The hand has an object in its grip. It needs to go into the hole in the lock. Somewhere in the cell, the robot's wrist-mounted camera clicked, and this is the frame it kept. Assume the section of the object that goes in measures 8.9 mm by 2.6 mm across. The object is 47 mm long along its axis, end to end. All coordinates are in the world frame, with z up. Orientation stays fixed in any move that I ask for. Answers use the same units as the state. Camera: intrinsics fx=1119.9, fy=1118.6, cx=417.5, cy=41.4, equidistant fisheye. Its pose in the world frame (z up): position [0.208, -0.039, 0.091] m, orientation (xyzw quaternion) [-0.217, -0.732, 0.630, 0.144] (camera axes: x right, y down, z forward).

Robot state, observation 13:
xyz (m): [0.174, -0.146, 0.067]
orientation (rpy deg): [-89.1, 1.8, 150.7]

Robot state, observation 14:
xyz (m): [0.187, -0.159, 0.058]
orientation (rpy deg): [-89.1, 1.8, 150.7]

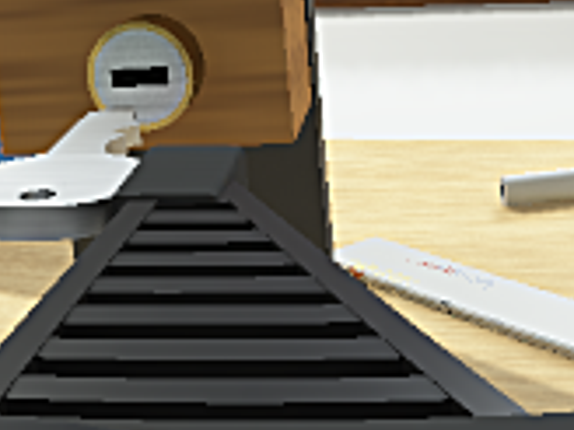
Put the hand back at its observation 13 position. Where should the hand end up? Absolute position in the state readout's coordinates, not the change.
[0.174, -0.146, 0.067]

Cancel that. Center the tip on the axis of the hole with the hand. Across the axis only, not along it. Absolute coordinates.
[0.189, -0.160, 0.060]

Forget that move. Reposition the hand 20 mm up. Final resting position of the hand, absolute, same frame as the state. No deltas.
[0.187, -0.159, 0.078]
